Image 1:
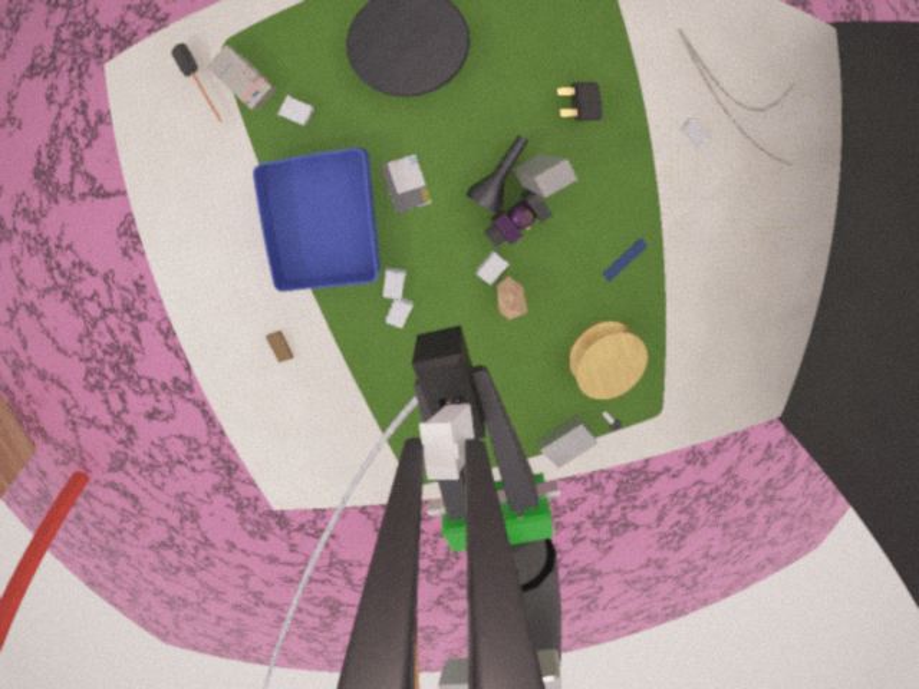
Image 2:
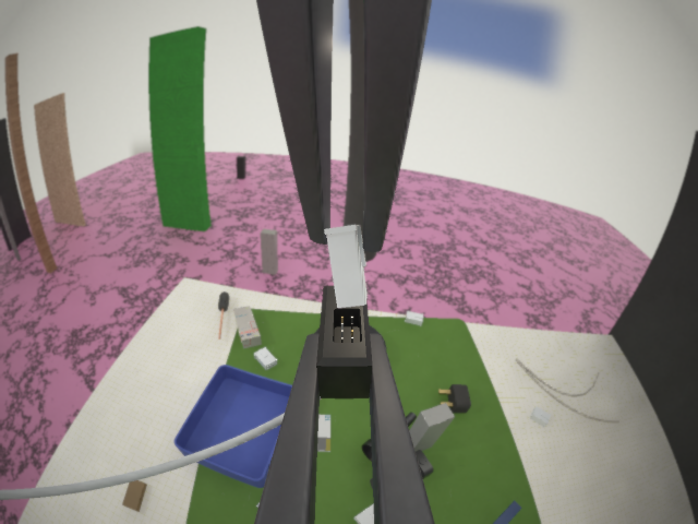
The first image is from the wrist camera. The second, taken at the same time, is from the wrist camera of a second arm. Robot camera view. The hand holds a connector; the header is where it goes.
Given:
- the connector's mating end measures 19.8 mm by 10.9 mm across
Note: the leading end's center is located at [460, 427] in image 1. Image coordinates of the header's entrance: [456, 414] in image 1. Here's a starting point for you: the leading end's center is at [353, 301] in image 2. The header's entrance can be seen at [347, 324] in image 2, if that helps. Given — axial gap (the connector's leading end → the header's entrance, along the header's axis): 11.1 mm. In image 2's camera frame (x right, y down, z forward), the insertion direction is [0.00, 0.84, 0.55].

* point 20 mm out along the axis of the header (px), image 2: [347, 286]
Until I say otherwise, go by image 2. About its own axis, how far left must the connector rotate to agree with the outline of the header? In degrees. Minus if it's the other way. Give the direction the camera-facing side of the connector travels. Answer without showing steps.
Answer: -3
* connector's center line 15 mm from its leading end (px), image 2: [348, 264]
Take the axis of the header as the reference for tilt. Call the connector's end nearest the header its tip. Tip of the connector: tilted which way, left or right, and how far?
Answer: 9° to the right
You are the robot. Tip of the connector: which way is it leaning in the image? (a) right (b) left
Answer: a
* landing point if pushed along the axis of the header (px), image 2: [352, 320]
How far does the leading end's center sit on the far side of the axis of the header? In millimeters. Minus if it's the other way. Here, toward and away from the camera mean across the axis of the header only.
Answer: 2.2
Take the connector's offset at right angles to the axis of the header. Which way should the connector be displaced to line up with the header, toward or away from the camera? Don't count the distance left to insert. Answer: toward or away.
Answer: toward
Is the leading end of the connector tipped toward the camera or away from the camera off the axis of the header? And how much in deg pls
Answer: 28 deg toward
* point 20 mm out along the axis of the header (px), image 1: [455, 446]
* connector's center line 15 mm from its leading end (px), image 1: [450, 438]
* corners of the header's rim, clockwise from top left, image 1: [437, 399], [463, 394], [474, 428], [449, 432]
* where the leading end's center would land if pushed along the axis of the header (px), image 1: [460, 409]
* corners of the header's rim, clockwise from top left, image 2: [334, 308], [360, 308], [362, 342], [332, 342]
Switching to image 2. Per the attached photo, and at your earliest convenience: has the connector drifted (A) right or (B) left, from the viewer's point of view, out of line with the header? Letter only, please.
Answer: A
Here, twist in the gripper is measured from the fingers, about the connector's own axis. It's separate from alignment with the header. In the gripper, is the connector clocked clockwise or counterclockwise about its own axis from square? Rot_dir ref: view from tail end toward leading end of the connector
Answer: counterclockwise
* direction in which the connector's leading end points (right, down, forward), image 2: [0.14, 0.99, 0.09]
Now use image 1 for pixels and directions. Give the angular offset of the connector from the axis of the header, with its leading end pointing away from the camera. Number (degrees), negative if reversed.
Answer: 25
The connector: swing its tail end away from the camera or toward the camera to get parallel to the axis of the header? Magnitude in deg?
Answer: 25 deg away
